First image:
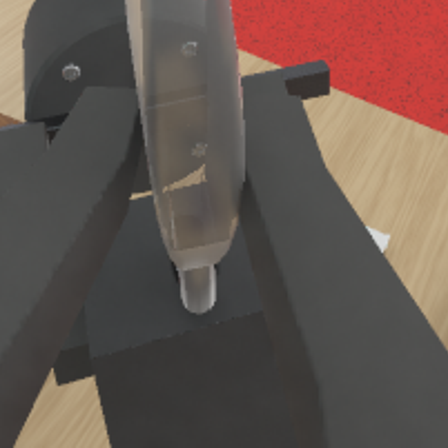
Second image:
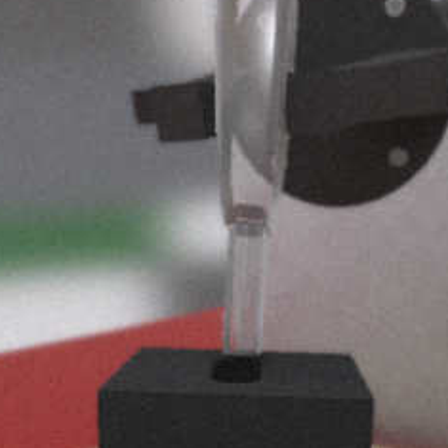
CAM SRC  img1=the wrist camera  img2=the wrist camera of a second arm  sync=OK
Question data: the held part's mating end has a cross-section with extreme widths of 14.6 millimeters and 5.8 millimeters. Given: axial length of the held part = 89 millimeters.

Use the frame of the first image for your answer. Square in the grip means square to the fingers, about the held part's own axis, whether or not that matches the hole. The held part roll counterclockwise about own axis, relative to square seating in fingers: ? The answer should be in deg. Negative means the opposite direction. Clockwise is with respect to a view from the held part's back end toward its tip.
+14
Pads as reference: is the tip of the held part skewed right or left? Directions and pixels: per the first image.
Right
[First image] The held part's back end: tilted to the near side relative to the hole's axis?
Yes
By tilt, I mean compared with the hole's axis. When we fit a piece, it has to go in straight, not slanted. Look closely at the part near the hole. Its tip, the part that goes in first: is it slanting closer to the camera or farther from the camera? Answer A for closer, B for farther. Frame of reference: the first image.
B
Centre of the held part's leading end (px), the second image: (242, 353)
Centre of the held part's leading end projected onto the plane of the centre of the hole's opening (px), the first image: (195, 278)
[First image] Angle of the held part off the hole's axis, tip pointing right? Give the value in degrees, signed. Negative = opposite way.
0
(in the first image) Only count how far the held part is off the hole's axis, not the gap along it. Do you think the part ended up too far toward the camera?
Yes
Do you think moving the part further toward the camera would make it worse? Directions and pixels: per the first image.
Yes
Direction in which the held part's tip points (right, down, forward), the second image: [-0.05, 1.00, 0.01]
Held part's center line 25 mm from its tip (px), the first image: (189, 204)
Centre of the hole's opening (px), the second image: (237, 369)
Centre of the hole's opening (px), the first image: (190, 249)
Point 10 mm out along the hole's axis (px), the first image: (187, 214)
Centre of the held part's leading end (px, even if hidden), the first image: (194, 273)
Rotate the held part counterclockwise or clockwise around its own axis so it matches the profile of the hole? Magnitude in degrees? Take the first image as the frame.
4° counterclockwise
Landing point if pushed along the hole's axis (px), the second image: (242, 361)
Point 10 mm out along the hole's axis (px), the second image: (238, 309)
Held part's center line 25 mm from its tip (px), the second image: (250, 210)
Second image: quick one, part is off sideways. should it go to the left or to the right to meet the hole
to the left
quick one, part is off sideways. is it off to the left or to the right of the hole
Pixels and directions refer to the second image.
to the right
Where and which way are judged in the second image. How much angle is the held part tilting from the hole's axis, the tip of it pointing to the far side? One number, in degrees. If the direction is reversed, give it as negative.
-10
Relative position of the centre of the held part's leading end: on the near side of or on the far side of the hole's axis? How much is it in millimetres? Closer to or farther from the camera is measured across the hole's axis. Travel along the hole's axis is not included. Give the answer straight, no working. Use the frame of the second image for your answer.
6.0 mm to the far side
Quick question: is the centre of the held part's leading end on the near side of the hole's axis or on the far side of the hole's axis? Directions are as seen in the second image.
Far side
